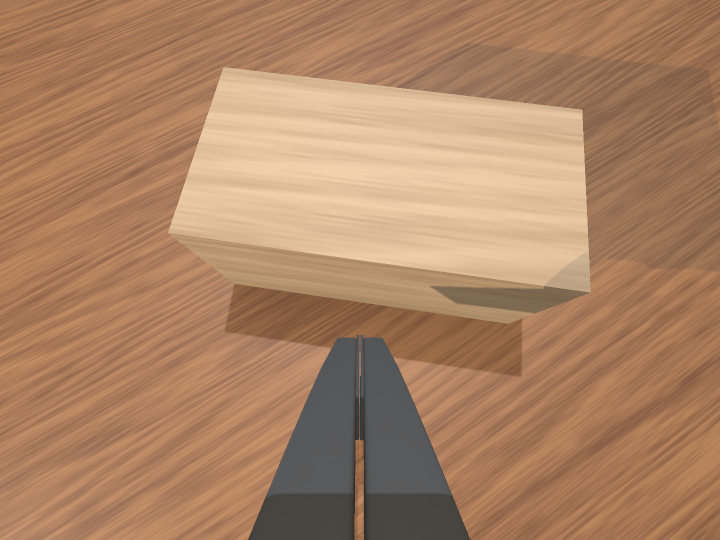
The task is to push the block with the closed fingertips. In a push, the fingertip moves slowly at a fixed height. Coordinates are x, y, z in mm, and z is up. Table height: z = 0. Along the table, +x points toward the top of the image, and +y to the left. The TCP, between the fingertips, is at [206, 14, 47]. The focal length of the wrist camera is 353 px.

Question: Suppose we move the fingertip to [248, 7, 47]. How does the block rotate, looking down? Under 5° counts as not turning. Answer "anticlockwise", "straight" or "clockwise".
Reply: straight

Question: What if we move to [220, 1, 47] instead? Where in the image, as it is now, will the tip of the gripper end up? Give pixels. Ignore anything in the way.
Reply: [406, 305]

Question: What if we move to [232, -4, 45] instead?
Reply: [420, 267]
